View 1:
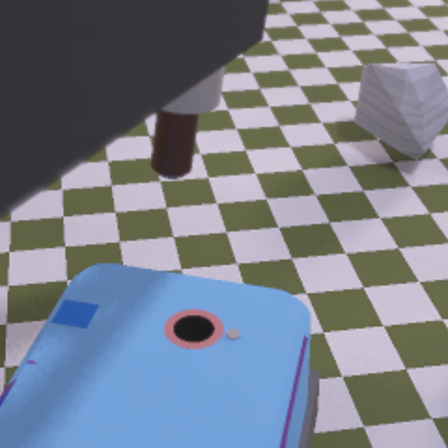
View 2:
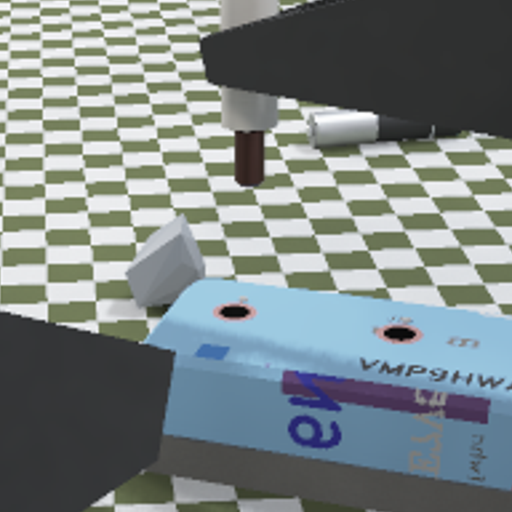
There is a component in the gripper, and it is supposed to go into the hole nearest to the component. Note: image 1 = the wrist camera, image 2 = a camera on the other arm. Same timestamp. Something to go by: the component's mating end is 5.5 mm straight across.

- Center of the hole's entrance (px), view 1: (193,328)
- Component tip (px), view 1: (170,171)
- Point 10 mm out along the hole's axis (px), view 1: (193,270)
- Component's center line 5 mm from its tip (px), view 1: (174,137)
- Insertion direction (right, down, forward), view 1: [0.00, 0.94, 0.34]
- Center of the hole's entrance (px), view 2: (234,312)
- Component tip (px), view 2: (249,185)
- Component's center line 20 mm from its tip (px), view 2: (249,75)
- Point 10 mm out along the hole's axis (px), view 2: (235,264)
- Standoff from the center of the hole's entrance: 27 mm
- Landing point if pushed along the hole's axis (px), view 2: (247,319)
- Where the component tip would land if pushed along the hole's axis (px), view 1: (172,340)
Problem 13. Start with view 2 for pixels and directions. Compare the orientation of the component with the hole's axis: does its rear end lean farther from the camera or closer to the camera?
Farther
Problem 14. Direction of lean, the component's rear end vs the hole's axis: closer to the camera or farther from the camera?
Farther
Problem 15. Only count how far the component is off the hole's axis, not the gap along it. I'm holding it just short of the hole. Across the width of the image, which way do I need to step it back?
To the left.
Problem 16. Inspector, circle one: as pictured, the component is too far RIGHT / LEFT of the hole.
Right
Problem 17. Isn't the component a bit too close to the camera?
Yes
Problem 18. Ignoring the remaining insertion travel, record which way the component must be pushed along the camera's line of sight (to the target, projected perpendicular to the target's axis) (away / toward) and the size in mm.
Away, 3 mm
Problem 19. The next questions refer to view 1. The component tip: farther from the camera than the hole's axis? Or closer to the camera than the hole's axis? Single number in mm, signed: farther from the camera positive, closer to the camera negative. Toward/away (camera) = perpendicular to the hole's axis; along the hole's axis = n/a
-3
